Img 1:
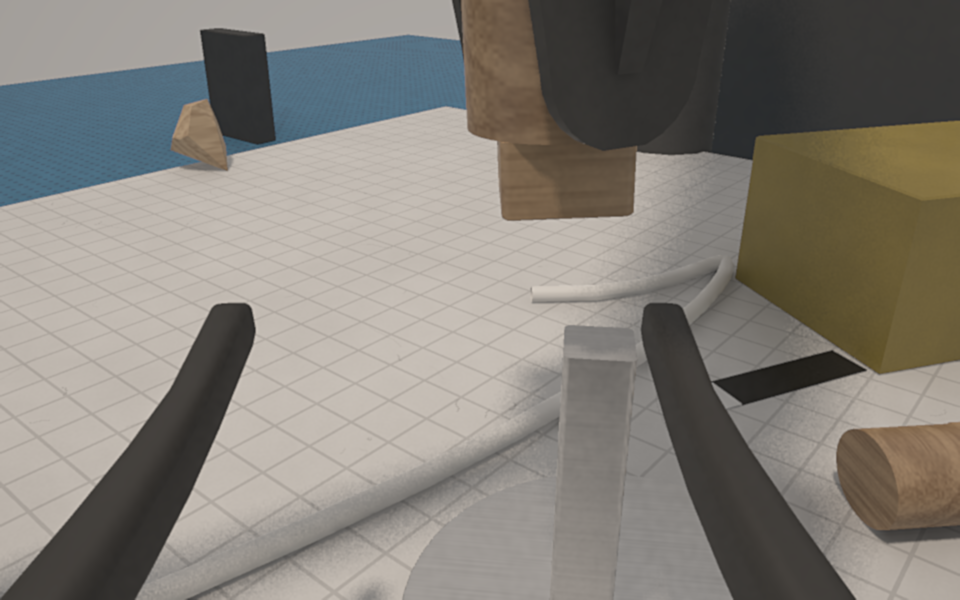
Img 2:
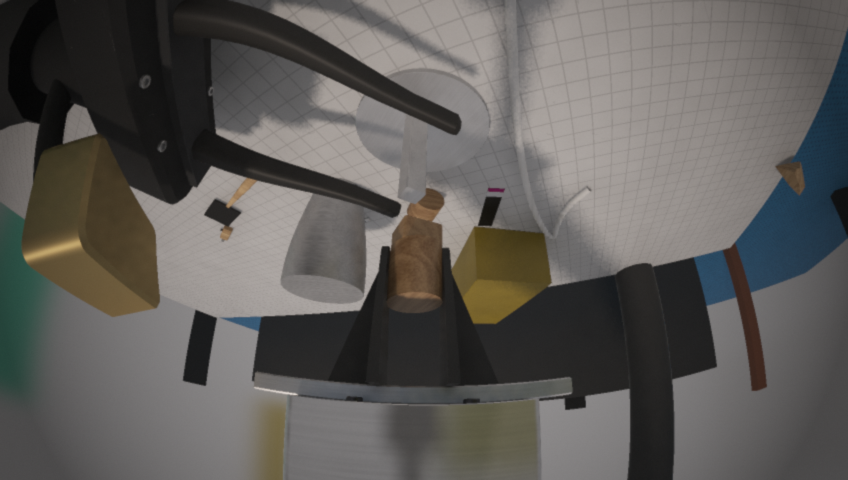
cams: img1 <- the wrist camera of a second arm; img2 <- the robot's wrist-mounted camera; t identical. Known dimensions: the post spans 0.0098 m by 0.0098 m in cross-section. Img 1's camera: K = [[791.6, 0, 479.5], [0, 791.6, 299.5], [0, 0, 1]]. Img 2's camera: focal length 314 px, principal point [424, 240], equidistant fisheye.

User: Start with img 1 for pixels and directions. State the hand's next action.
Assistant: Swing the held object's tail end 2° right, pivoting on its leading end. Roll it 7° clockwise, as seen from its tail end. Move the held object 6.1 mm right. Then slide it straight on.

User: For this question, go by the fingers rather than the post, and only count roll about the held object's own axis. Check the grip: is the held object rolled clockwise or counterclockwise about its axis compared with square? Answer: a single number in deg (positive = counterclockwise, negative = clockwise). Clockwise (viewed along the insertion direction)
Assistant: -22

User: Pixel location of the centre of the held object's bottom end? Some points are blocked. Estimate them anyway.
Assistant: [561, 198]

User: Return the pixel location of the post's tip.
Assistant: [599, 342]

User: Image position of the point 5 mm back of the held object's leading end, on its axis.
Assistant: [562, 160]

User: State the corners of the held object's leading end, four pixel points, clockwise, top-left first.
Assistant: [498, 182], [614, 178], [635, 217], [501, 222]

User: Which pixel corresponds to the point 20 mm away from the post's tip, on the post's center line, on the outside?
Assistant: [610, 202]

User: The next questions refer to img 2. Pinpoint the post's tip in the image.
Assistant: [411, 195]

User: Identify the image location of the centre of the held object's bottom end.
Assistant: [416, 229]

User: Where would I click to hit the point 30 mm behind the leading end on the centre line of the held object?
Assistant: [414, 300]

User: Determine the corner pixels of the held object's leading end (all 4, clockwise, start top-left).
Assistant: [405, 213], [443, 224], [426, 242], [391, 234]

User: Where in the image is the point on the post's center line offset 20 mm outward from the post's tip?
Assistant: [409, 234]

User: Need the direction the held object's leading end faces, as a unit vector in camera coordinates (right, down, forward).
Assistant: [0.02, -0.86, 0.51]

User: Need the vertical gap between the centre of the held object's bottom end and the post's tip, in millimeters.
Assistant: 20.3 mm

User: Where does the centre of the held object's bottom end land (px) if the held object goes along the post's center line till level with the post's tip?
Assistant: [418, 188]

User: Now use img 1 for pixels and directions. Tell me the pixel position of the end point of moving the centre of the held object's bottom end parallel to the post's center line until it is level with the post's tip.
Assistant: [555, 339]
